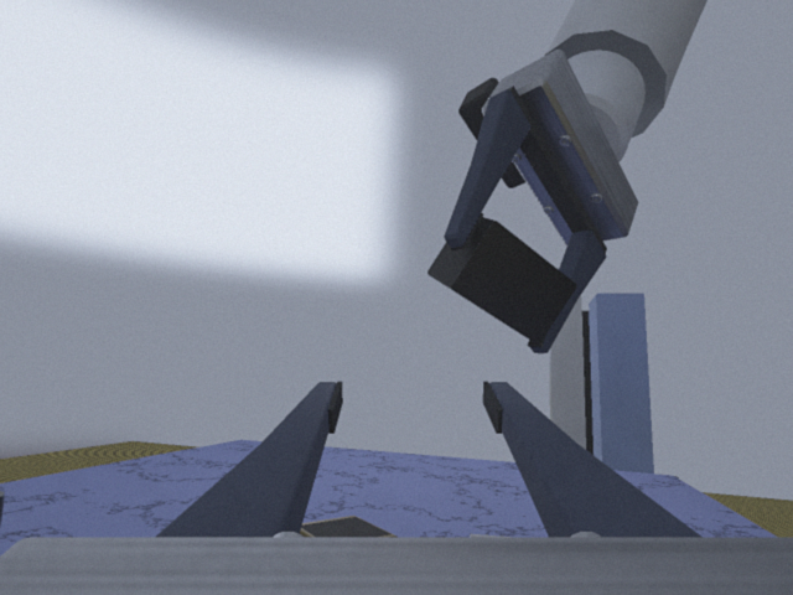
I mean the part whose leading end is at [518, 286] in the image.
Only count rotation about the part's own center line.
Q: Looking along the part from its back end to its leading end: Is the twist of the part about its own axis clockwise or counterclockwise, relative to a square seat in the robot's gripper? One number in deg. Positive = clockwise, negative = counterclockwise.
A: +15
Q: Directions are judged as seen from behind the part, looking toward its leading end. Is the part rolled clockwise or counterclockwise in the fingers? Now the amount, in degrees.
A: clockwise, 15 degrees
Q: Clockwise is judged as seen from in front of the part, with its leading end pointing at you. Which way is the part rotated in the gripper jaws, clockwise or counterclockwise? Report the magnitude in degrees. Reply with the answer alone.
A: counterclockwise, 15 degrees
